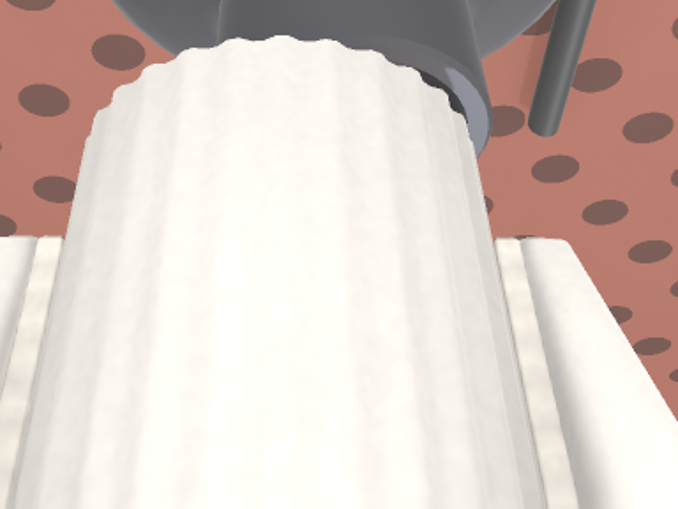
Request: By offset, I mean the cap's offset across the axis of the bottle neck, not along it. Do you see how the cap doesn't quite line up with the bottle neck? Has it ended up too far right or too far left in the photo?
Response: It's ended up too far left.
